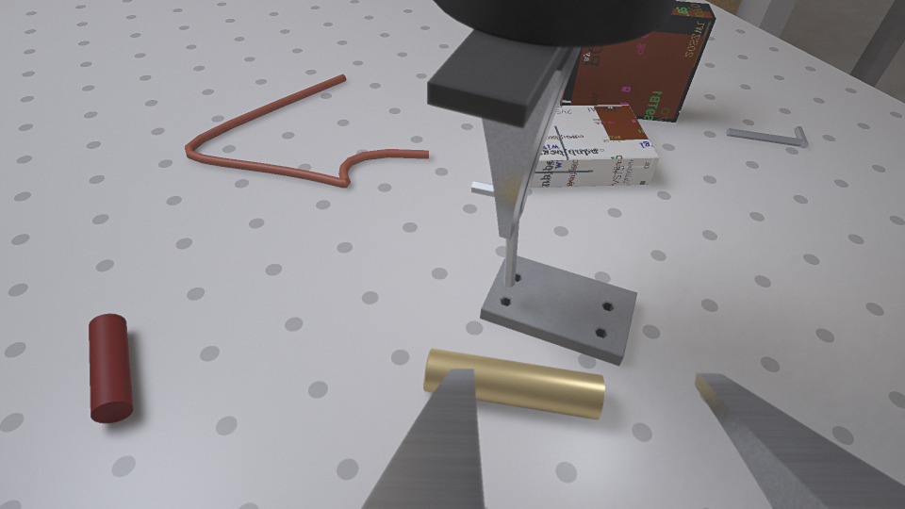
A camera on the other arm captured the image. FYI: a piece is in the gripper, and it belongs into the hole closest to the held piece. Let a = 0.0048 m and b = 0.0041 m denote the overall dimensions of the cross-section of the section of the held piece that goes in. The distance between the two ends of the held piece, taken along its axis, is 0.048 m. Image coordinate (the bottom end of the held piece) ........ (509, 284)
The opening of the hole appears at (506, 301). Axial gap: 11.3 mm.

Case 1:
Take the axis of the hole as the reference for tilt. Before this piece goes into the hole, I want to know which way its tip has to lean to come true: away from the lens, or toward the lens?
Away from the lens

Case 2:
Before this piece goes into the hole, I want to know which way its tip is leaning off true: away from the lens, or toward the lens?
Toward the lens

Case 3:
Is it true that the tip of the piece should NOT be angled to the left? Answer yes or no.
no

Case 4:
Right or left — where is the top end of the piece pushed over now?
It is pushed over to the left.

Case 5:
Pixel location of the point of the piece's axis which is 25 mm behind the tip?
(512, 238)

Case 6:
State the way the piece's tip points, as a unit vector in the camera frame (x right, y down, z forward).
[0.03, 0.74, 0.67]

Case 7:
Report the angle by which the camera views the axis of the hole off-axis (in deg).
39.4 degrees

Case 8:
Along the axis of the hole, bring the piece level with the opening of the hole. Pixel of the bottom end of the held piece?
(506, 301)

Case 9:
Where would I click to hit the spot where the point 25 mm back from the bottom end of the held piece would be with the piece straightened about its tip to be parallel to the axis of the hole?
(516, 241)
